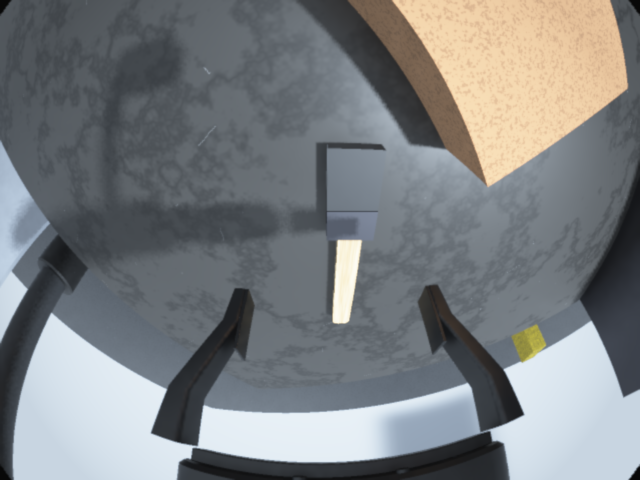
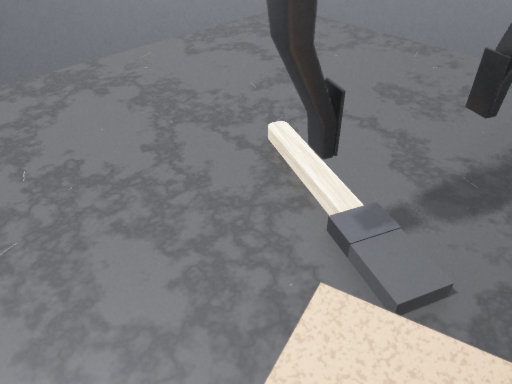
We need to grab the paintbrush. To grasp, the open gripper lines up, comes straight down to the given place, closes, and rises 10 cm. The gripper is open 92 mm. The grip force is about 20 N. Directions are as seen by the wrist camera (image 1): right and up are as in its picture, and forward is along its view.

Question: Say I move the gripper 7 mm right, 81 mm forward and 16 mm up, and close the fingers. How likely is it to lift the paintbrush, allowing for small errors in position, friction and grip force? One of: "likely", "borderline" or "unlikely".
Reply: likely
